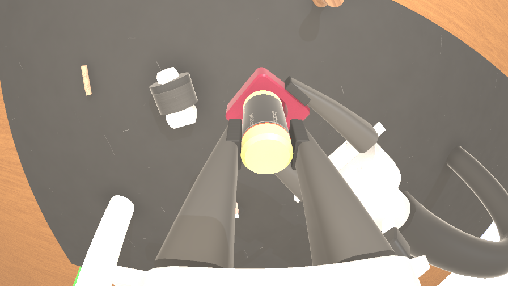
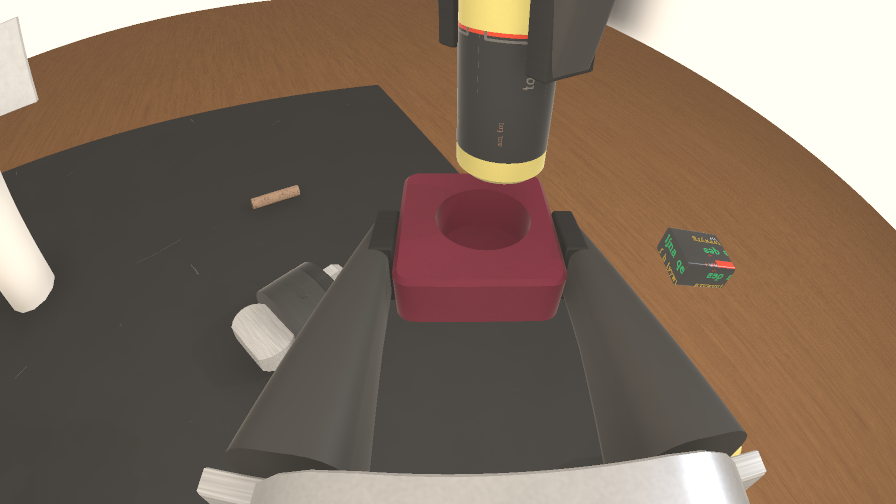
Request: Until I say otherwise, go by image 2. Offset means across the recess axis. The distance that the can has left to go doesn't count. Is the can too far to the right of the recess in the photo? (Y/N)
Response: Y
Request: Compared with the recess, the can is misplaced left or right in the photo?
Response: Right
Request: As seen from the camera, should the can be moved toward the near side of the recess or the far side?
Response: near
